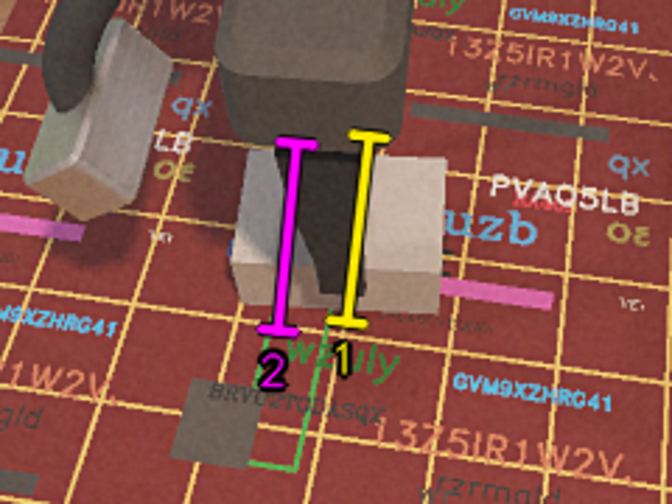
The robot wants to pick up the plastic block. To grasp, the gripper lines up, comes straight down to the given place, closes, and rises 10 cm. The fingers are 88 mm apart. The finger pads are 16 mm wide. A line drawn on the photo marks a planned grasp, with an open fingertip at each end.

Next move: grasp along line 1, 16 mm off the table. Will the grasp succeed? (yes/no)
yes
